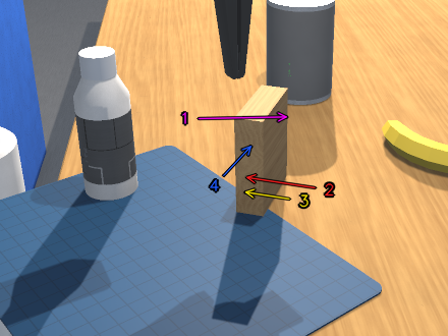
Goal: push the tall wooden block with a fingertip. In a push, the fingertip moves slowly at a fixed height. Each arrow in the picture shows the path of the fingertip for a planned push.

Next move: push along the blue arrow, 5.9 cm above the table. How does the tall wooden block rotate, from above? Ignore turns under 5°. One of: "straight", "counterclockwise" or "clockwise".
straight
